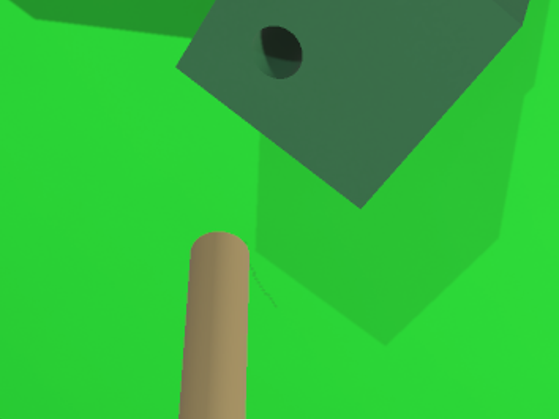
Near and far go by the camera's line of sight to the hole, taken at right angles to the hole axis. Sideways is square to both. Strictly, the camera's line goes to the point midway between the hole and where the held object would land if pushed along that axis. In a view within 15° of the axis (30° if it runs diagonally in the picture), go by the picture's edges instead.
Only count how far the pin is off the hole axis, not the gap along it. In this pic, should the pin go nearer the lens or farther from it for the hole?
Nearer
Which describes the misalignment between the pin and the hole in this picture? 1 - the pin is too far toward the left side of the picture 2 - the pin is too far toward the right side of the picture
2
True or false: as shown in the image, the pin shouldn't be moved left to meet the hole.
False
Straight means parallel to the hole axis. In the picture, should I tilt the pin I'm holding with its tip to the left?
No
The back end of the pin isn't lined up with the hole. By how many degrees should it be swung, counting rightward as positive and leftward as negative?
-17°
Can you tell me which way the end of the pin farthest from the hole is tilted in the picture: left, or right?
Right
